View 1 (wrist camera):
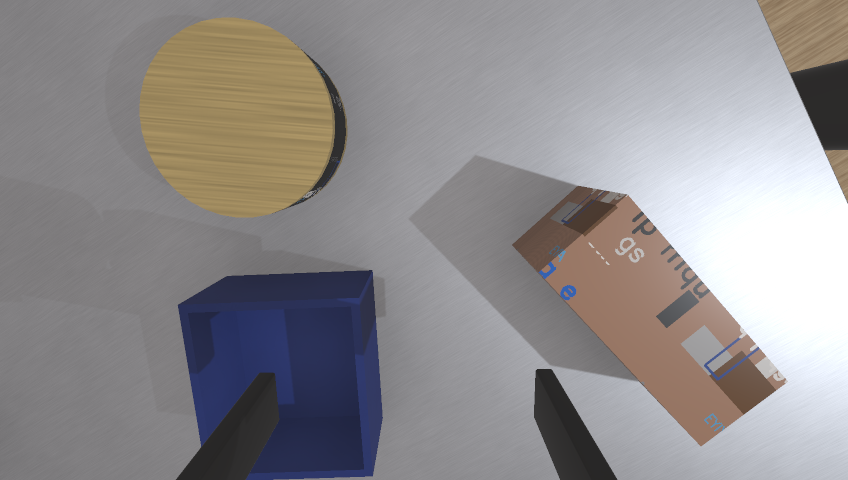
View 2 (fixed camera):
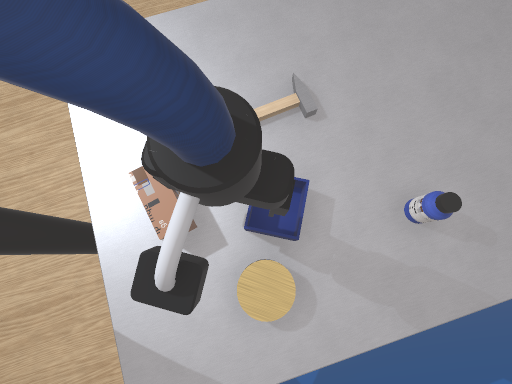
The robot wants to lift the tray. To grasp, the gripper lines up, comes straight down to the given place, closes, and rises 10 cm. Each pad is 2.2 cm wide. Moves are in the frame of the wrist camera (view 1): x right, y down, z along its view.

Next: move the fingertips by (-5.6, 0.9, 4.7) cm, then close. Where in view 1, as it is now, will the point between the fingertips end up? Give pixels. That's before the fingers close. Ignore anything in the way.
(302, 376)

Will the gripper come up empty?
No

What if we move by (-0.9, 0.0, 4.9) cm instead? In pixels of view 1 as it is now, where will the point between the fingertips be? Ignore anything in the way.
(393, 359)

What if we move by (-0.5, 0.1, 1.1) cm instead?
(394, 386)

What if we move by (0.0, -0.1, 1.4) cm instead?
(407, 378)

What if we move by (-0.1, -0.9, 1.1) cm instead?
(403, 364)
